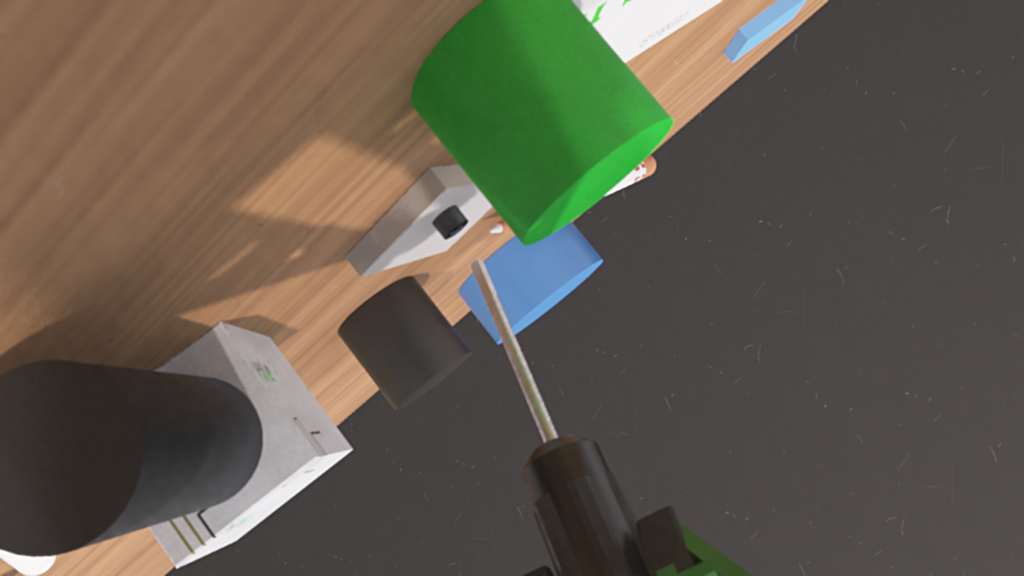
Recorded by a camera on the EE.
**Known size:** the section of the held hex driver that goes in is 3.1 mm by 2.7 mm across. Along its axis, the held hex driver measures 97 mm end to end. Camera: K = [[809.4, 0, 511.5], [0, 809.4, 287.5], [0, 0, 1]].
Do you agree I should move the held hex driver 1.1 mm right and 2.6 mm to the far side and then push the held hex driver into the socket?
Not yet. Tilt the held hex driver's rear end 12.8° right and 23.9° to the far side, pivoting on its tip. Turn it 22.5° counterclockwise, as seen from its rear end. Then make that move, and push it straight in.

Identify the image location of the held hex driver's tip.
(476, 262)

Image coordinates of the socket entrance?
(456, 230)

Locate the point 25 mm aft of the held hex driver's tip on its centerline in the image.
(514, 353)

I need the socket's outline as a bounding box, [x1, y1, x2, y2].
[451, 225, 462, 234]

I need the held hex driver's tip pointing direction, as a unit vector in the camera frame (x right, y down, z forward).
[-0.35, -0.79, 0.50]

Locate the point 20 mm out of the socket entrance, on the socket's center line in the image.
(509, 296)

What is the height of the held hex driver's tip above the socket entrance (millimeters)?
9.4 mm

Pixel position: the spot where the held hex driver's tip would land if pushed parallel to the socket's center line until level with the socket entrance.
(451, 231)

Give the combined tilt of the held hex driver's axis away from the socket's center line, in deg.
27.0°
